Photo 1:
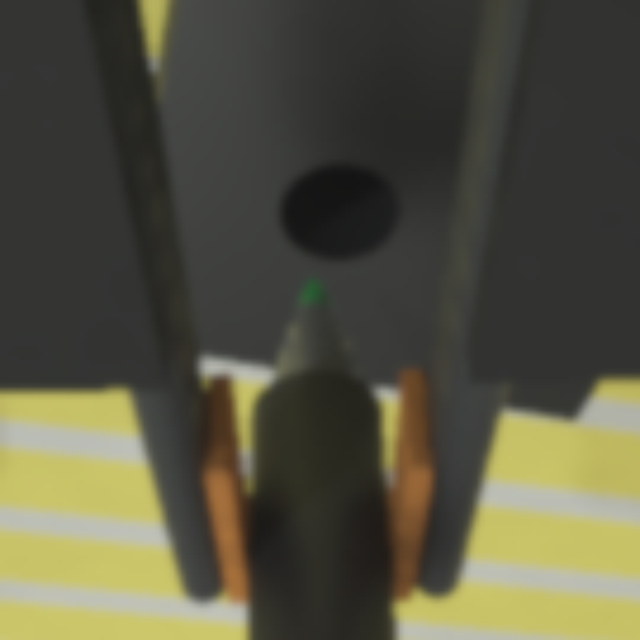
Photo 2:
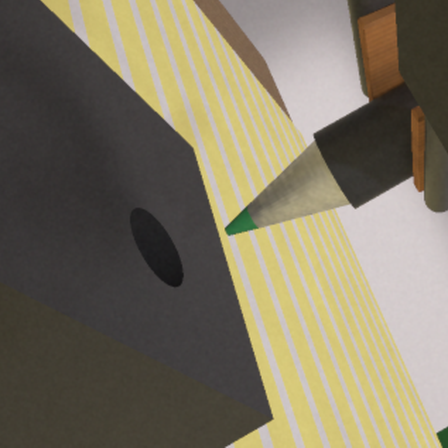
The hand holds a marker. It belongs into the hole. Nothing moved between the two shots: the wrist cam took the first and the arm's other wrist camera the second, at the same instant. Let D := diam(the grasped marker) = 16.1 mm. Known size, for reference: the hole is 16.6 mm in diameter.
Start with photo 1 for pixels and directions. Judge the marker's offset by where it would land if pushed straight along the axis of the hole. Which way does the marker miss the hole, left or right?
left
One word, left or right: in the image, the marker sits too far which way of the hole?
left
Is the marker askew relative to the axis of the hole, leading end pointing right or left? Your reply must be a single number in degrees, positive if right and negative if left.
-0.3
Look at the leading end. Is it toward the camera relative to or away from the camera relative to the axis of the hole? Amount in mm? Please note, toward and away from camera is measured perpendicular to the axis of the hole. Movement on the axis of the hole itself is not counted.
1.4 mm away
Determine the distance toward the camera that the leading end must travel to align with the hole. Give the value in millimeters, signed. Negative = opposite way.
1.4
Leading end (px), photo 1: [313, 283]
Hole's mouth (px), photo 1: [339, 214]
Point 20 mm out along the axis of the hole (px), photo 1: [342, 315]
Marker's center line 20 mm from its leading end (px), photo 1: [316, 397]
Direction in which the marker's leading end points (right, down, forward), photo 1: [-0.02, -0.81, 0.59]
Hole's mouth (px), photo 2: [157, 247]
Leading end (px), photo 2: [226, 232]
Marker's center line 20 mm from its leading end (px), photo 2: [321, 178]
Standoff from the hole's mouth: 12.4 mm
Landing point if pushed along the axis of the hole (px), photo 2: [167, 265]
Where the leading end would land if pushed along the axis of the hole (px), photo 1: [313, 222]
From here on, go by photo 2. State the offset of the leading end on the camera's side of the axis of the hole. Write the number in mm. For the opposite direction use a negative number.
0.1
